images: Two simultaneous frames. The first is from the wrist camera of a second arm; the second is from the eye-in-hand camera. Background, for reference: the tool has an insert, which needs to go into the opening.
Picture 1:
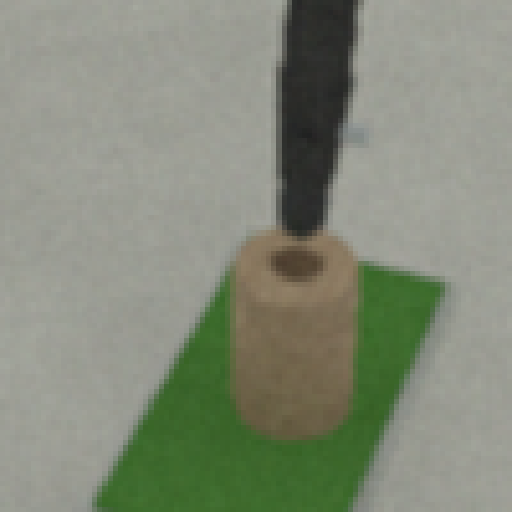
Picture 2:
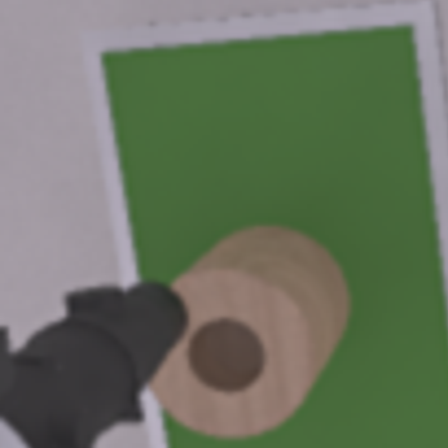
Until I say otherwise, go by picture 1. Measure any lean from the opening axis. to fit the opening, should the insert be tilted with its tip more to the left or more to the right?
right

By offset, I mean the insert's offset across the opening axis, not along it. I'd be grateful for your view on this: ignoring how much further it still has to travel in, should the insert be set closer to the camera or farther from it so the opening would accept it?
farther

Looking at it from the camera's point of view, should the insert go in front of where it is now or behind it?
behind
